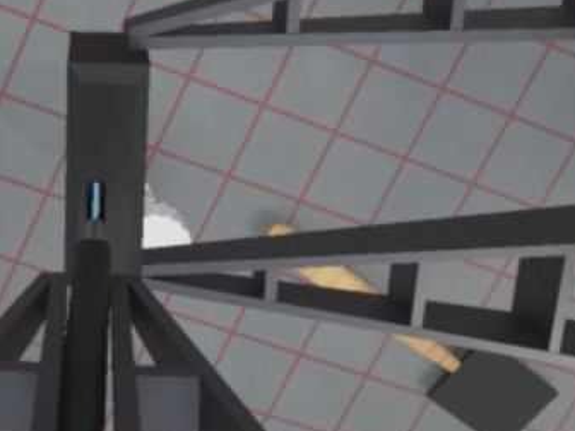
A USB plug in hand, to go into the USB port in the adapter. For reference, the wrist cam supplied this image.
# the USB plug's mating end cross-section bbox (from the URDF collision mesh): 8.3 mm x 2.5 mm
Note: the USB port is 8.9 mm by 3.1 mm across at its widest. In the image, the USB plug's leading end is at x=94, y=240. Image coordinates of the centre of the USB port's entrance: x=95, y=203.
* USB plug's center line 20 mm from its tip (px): x=88, y=328
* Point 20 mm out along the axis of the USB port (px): x=94, y=280
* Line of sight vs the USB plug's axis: 33°
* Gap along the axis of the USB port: 7.8 mm
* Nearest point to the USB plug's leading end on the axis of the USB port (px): x=95, y=231
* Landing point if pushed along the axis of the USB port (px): x=95, y=212

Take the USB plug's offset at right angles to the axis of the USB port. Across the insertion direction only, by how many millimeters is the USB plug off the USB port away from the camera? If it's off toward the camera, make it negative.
+1.7 mm

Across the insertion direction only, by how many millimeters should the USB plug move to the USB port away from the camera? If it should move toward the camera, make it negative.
-1.7 mm

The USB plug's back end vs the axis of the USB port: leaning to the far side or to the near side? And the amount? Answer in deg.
0°

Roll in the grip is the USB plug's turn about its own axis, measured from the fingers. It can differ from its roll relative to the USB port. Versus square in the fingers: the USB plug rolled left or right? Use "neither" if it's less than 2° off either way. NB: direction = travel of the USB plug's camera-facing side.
neither
